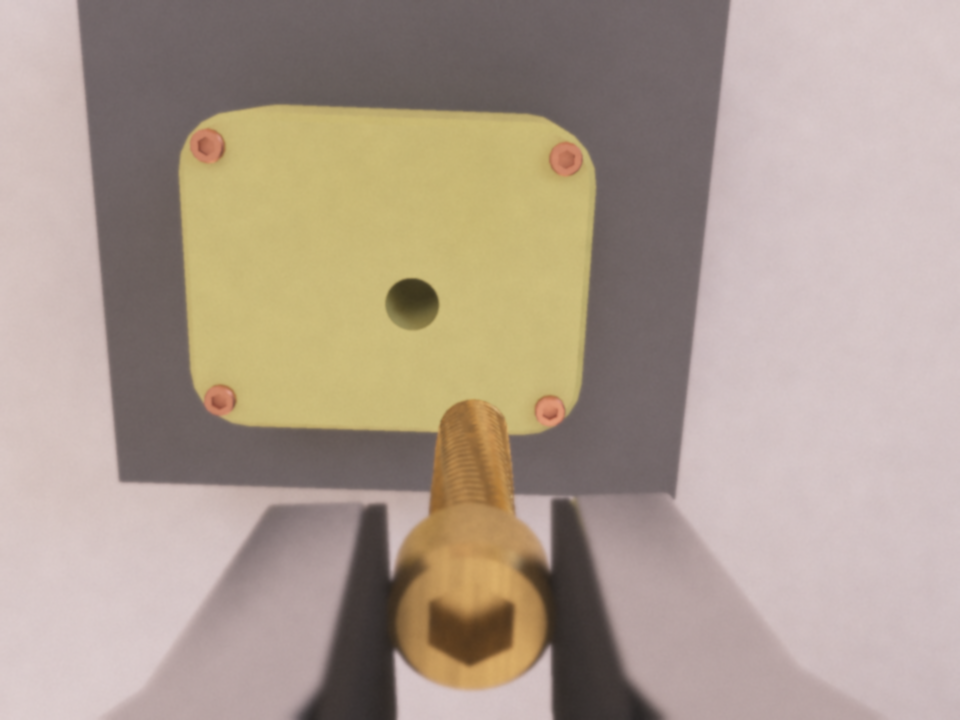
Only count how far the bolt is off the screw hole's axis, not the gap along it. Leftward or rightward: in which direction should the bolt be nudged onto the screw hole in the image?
Leftward
